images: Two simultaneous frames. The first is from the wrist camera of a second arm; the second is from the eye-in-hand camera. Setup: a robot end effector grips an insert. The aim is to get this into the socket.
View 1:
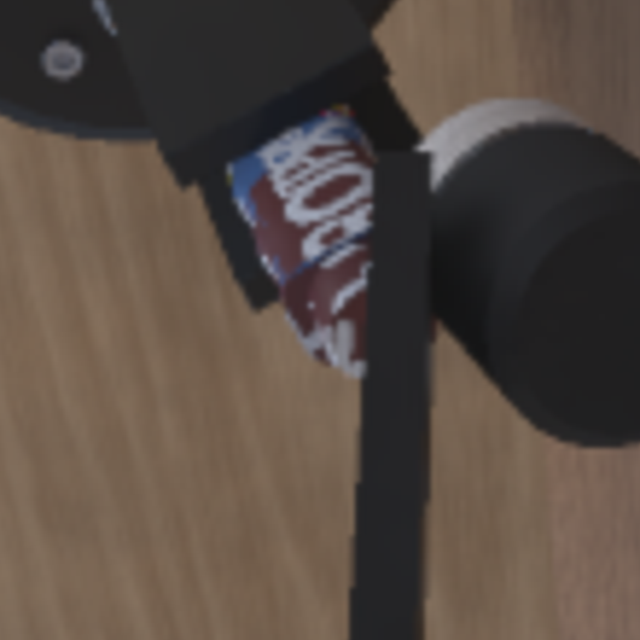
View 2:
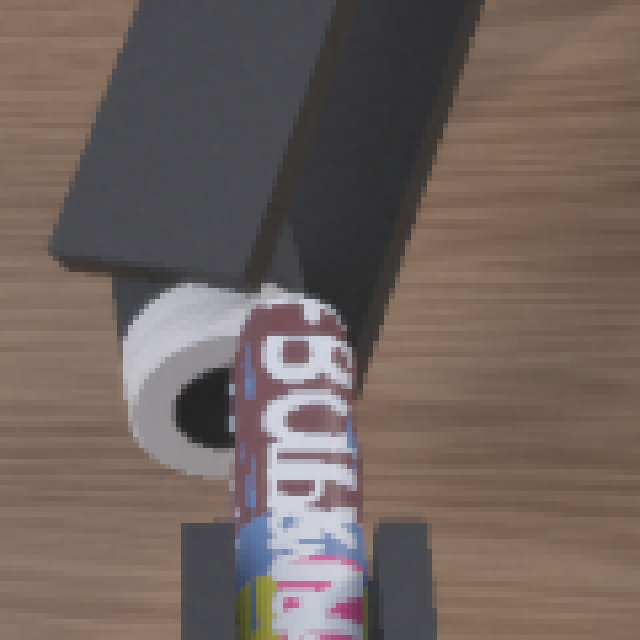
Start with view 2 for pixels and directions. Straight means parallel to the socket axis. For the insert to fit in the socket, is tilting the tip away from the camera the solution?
Yes
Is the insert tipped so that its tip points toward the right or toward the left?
Its tip points toward the right.
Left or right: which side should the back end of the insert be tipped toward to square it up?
Right
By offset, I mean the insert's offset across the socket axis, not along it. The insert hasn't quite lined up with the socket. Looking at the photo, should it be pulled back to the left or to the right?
It should be pulled back to the left.
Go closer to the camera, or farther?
Farther.
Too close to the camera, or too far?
Too close.
